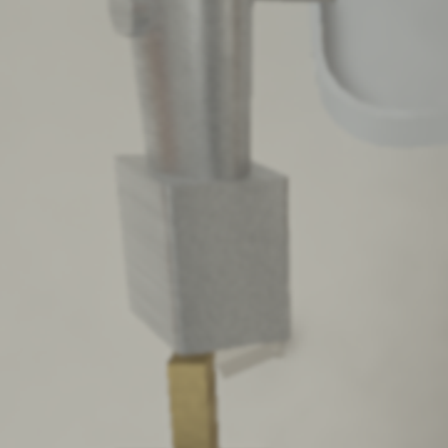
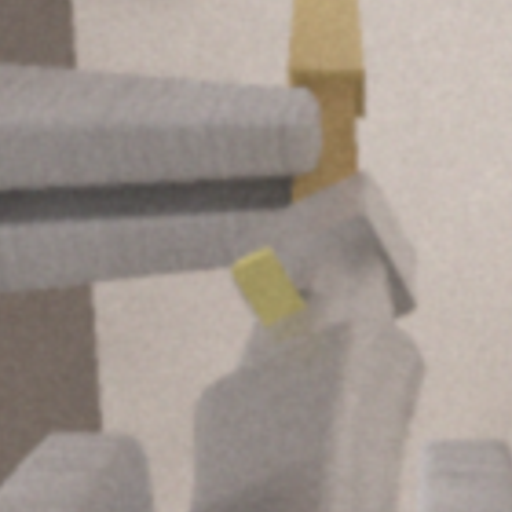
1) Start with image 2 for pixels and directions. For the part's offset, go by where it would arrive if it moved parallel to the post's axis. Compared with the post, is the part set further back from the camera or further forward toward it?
Further back
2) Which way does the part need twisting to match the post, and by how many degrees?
Clockwise, 28°
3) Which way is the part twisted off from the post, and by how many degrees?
Counterclockwise, 28°
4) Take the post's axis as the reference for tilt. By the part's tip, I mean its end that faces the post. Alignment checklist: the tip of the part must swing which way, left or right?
left
